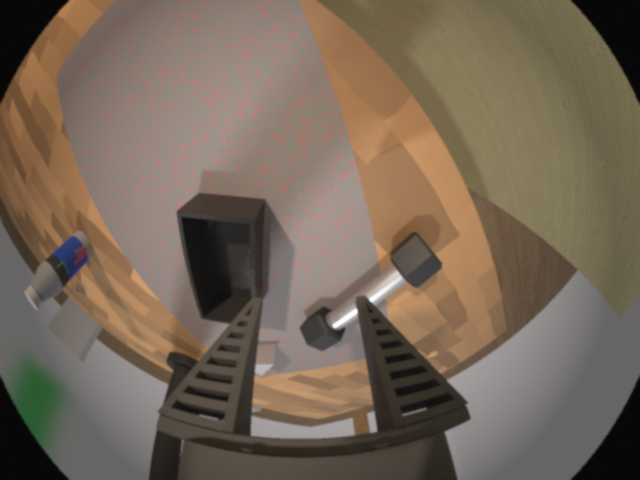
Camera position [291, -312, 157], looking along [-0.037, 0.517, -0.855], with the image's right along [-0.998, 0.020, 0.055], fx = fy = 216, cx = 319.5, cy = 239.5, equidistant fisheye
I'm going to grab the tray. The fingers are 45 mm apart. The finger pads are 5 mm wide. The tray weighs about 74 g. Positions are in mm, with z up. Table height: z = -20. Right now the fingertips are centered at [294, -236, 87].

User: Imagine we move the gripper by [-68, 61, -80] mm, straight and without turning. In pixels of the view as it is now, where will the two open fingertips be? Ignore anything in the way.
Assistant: [358, 278] and [401, 276]

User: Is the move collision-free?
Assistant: No.
